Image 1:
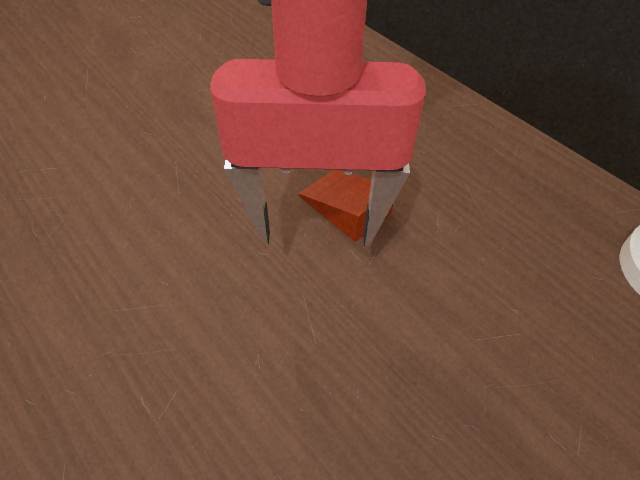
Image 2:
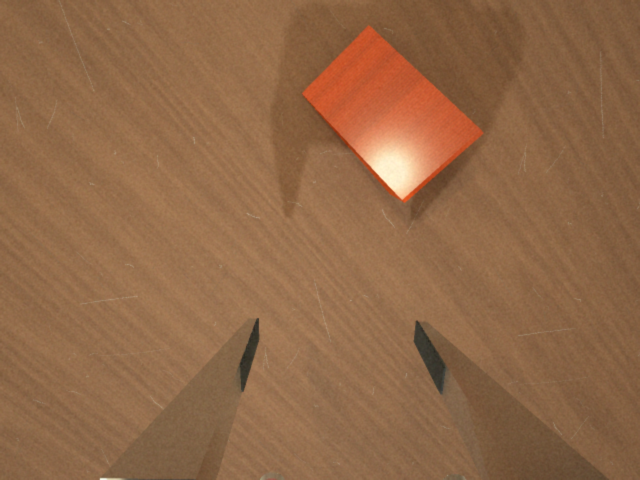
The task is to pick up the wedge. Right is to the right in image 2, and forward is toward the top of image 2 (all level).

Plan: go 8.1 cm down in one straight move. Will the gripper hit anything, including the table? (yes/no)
yes
